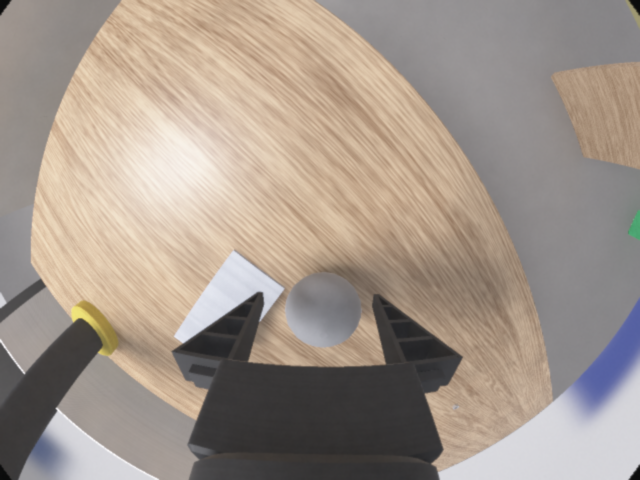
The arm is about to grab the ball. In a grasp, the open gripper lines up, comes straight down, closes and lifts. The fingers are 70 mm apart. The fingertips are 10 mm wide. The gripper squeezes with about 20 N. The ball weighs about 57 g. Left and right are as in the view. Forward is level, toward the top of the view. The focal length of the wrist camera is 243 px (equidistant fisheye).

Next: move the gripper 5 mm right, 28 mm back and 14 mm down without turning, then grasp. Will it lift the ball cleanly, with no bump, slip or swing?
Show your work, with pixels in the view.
Open fingertips: (278, 318) and (372, 319)
Their height above the table: 34 mm
Way in: clear.
The fingers overlap it by 23 mm from their tips.
Width at the pads: 54 mm
Once gripped, the pads press on it about 15° from head-on.
Weight: about 57 g
Center of mass: (323, 309), 5 mm horizontally from the middle of where it's gripped
The pads can hold that.
Answer: Yes
